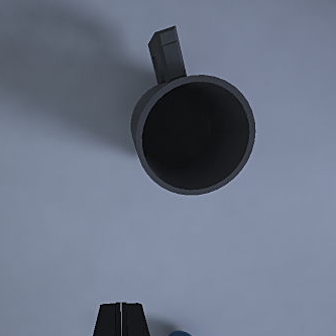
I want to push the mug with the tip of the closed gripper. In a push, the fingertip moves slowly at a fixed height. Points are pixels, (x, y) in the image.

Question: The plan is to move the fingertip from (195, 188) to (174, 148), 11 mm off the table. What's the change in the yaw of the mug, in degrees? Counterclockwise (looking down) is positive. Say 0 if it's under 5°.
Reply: -16
